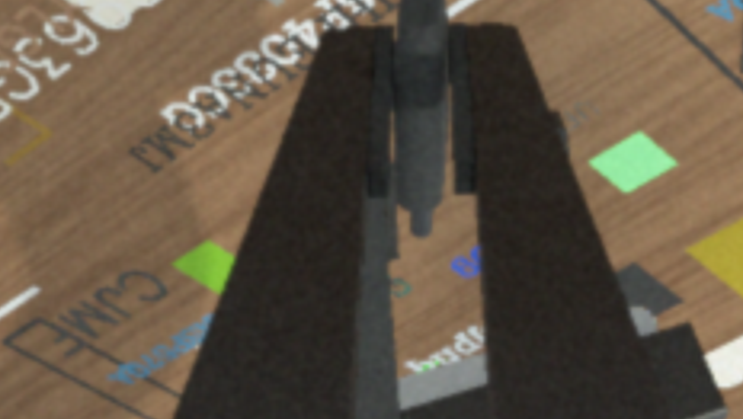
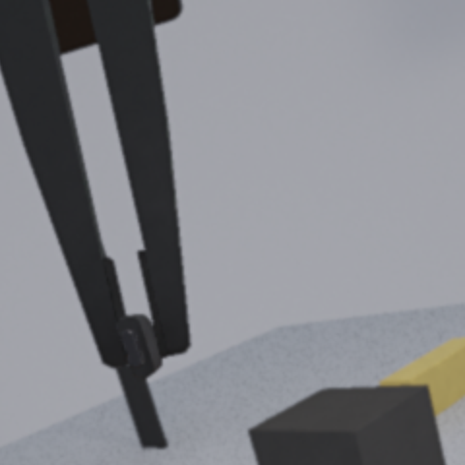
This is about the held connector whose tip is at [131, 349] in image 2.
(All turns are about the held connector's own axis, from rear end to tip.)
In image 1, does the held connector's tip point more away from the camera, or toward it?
away

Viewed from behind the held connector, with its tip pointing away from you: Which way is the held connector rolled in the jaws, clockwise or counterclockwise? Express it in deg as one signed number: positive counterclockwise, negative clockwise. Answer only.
-4
